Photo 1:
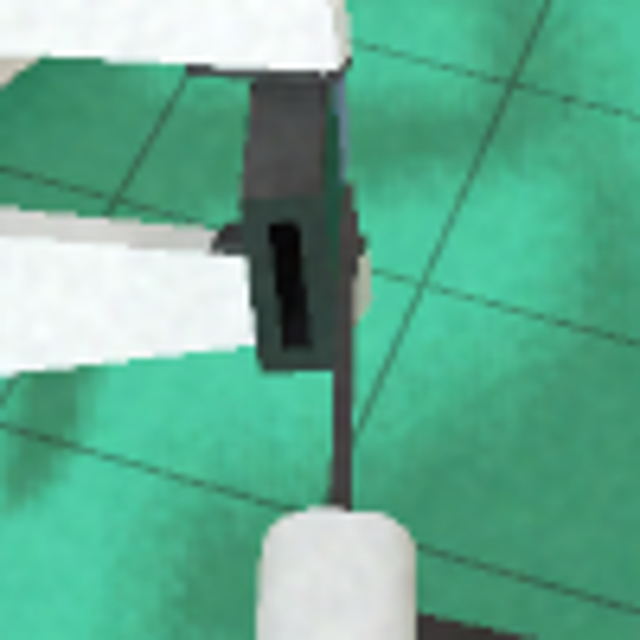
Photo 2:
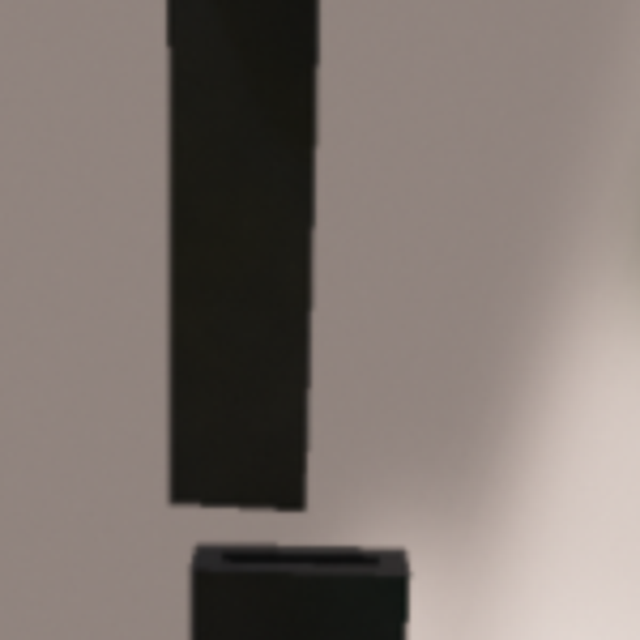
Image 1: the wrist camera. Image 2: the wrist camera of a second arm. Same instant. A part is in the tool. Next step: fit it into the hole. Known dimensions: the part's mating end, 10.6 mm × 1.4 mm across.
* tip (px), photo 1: (348,242)
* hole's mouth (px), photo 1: (290,286)
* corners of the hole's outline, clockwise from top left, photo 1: (267,223), (298,221), (312,348), (282,350)
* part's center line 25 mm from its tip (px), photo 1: (343,409)
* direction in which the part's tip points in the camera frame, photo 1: [0.02, -0.62, 0.78]
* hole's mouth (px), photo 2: (300,558)
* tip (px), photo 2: (237,507)
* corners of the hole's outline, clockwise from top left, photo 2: (223,552), (378,556), (379,565), (221,561)
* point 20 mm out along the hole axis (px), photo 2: (307,289)
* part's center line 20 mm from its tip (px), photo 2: (241,244)
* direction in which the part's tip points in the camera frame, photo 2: [-0.02, 0.95, 0.32]
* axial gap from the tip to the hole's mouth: 2.4 mm
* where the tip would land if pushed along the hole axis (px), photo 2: (237,537)
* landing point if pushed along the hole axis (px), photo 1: (348,227)
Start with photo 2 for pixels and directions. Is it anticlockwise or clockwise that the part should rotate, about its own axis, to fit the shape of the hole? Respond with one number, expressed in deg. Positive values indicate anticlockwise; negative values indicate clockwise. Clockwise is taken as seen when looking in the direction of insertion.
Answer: 7
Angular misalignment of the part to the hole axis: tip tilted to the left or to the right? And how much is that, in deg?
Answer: 0 degrees
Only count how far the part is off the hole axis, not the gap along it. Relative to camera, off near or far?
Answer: Far
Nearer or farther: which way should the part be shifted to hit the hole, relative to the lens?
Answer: Nearer
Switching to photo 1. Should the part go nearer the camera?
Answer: No
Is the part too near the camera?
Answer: Yes
